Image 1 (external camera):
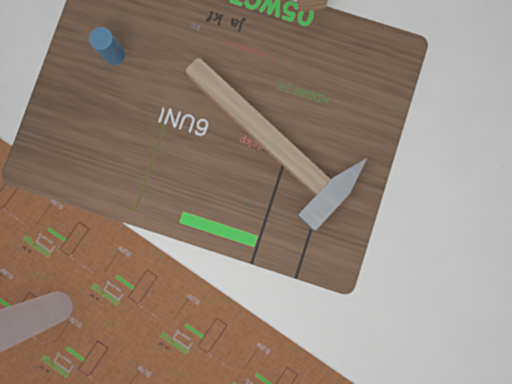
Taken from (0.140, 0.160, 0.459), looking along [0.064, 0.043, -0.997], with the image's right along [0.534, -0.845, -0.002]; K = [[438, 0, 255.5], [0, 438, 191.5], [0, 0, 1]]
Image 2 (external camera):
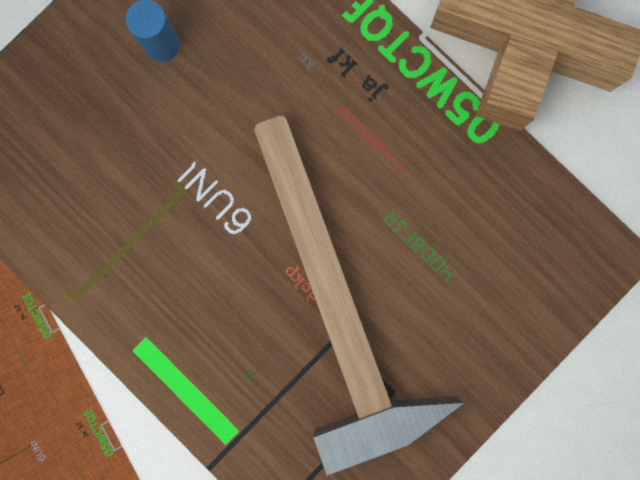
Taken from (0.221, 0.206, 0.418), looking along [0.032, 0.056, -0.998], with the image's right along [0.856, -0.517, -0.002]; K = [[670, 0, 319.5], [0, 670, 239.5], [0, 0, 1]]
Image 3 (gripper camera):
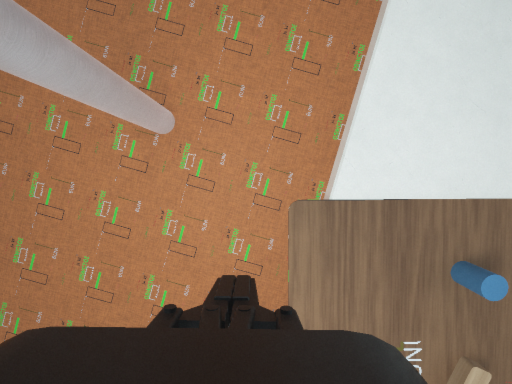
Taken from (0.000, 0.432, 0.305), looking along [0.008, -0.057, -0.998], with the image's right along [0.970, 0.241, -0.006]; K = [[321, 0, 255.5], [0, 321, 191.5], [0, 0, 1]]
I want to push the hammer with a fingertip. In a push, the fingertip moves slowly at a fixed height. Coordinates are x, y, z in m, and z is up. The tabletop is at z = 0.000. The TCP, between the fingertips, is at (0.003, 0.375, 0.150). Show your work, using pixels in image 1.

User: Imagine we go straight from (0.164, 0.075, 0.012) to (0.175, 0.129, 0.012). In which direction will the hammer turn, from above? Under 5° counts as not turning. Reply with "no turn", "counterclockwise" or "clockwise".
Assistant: Center of mass: (320, 188)
Path: (340, 250) to (301, 214)
Looking along the push, its line passes 0.033 m left of the center of mass.
Pushing on the left turns it clockwise.
Answer: clockwise
